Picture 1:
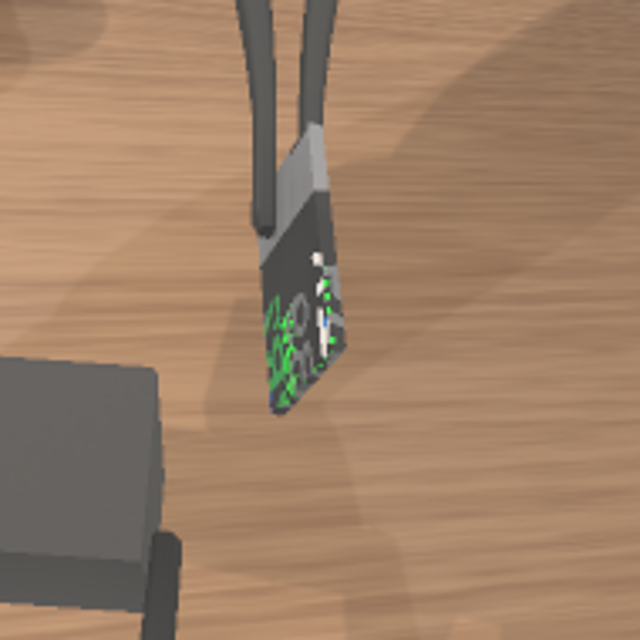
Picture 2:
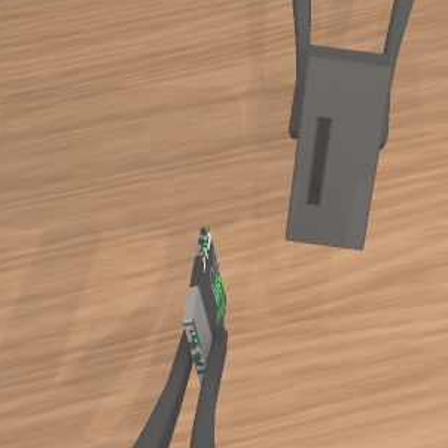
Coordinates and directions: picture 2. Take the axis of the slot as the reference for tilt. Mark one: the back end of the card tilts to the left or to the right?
right
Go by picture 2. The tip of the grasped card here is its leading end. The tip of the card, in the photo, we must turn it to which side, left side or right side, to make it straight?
right
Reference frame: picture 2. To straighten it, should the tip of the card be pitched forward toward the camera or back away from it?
The tip should be pitched back away from the camera.
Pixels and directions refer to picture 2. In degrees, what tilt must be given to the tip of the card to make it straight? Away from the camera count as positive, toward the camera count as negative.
+6.2°
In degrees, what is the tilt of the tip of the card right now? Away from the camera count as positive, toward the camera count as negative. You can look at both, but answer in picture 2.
-6.2°
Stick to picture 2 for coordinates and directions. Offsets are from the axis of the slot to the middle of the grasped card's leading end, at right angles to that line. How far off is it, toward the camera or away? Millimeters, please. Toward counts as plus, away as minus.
-29.6 mm
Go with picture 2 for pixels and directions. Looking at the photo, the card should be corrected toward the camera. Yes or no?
Yes
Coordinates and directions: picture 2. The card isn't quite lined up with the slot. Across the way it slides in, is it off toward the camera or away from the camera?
away
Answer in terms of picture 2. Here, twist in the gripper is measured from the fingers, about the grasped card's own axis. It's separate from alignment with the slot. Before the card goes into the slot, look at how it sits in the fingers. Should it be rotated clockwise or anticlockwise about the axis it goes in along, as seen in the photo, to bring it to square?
It should be rotated clockwise.
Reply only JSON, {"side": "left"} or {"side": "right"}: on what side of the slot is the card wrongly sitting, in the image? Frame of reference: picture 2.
{"side": "left"}
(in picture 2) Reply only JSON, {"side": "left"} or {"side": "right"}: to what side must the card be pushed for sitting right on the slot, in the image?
{"side": "right"}
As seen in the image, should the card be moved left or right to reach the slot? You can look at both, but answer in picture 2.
Right
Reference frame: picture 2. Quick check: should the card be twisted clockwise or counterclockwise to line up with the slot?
clockwise
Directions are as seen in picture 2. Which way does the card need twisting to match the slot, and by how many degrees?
Clockwise, 14.4°
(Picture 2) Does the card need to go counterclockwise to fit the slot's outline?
No
